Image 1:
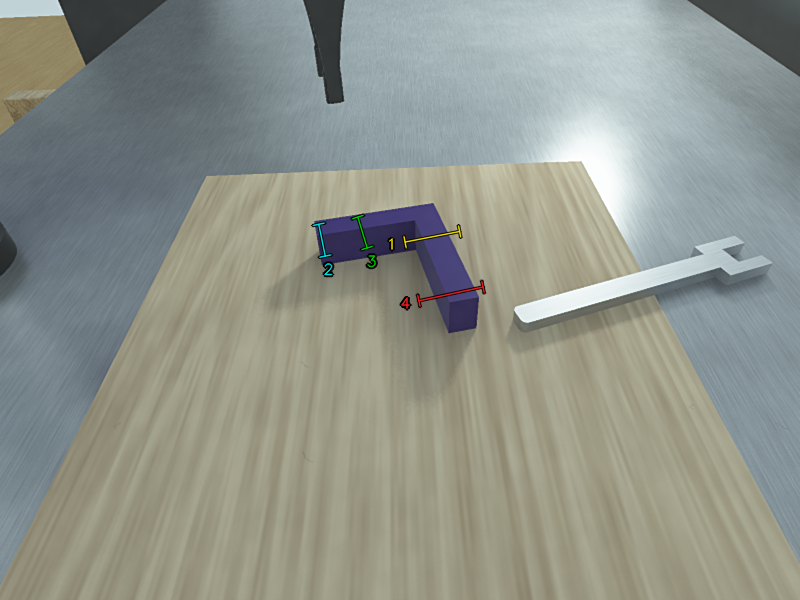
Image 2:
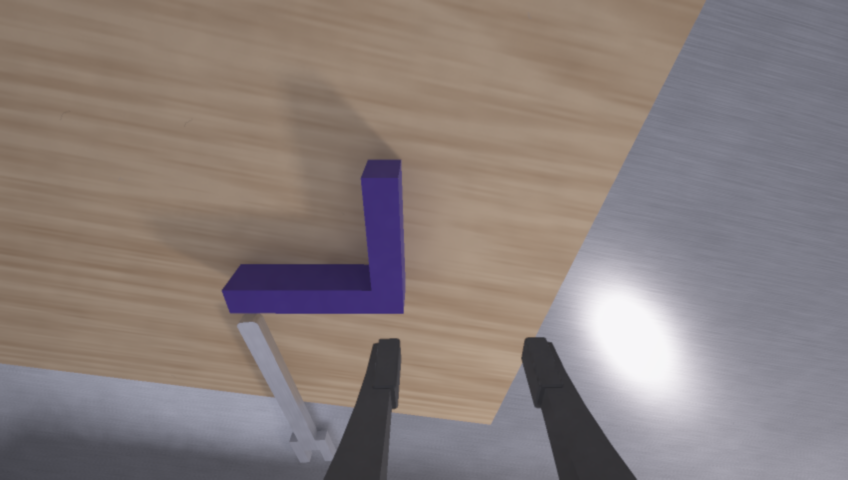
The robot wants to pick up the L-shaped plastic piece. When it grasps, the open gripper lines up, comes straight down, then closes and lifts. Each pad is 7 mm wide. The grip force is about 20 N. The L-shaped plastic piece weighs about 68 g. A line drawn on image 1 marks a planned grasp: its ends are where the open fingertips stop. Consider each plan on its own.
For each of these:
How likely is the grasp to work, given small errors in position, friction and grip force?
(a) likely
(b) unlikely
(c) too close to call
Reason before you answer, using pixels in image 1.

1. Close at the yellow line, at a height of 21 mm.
Open fingertips: [405, 242] and [459, 231]
Way in: clear.
The fingers overlap it by 4 mm from their tips.
Width at the pads: 17 mm
Once gripped, the pads press on it head-on.
Weight: about 68 g
Center of mass: [409, 251], 17 mm horizontally from the middle of where it's gripped
The pads can hold that.
Answer: a

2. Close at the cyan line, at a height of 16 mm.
Open fingertips: [318, 224] and [325, 256]
Way in: clear.
The fingers overlap it by 9 mm from their tips.
Width at the pads: 16 mm
Once gripped, the pads press on it head-on.
Weight: about 68 g
Center of mass: [409, 251], 62 mm horizontally from the middle of where it's gripped
The pads can hold that.
Answer: a

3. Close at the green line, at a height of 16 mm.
Open fingertips: [357, 217] and [367, 247]
Way in: clear.
The fingers overlap it by 9 mm from their tips.
Width at the pads: 16 mm
Once gripped, the pads press on it head-on.
Weight: about 68 g
Center of mass: [409, 251], 37 mm horizontally from the middle of where it's gripped
The pads can hold that.
Answer: a
